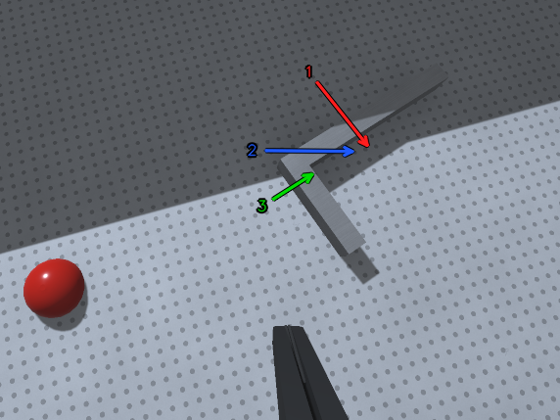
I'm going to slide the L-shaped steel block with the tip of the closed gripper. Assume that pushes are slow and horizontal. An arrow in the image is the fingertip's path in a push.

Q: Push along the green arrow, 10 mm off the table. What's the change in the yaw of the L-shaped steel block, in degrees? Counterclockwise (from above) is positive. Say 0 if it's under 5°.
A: 0

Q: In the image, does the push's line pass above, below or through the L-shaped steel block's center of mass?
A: Through it

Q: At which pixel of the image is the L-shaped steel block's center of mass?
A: (351, 148)

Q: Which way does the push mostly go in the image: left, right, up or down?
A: right
